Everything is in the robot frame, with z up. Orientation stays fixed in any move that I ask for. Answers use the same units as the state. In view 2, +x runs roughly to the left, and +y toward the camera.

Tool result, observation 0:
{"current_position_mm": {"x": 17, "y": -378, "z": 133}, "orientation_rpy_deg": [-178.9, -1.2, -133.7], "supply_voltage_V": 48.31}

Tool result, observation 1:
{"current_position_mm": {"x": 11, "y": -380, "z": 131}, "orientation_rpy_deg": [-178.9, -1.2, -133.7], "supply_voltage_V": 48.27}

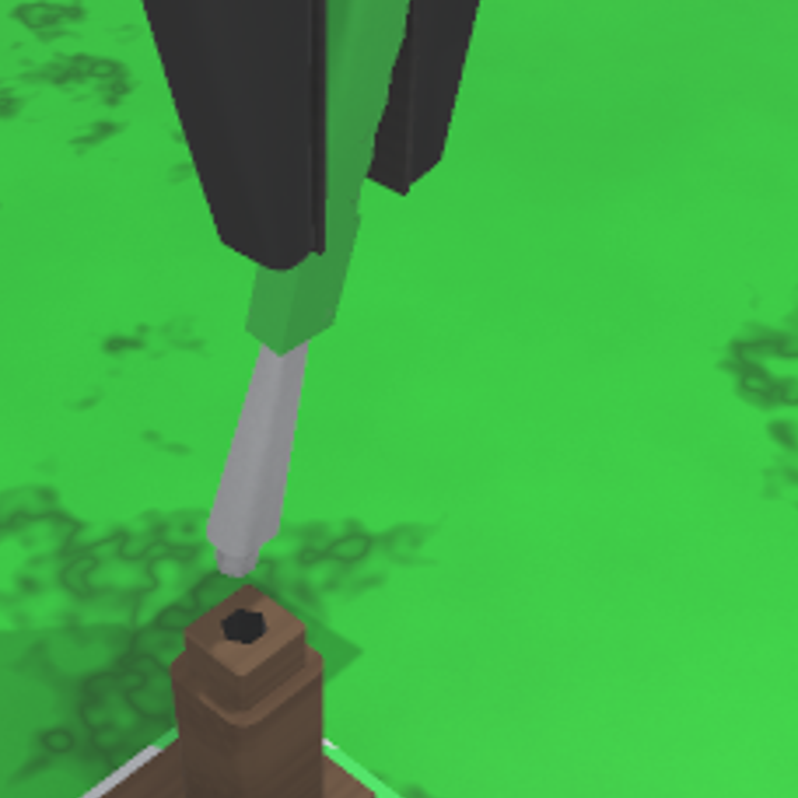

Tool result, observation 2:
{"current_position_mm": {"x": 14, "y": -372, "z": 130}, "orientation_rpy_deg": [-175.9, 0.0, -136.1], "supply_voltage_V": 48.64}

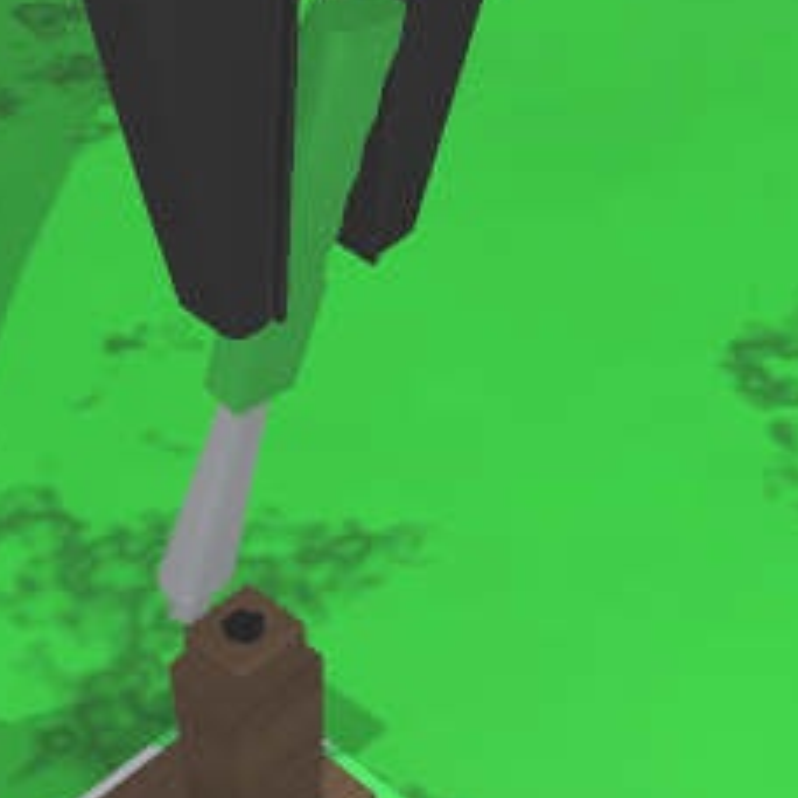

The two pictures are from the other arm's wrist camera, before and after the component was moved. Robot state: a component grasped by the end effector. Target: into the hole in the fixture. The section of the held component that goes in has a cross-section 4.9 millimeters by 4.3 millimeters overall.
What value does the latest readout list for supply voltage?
48.64 V
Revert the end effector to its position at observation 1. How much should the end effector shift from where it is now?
{"x": -3, "y": -8, "z": 1}
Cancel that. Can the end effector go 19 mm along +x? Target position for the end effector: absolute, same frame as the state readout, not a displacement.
{"x": 33, "y": -372, "z": 130}
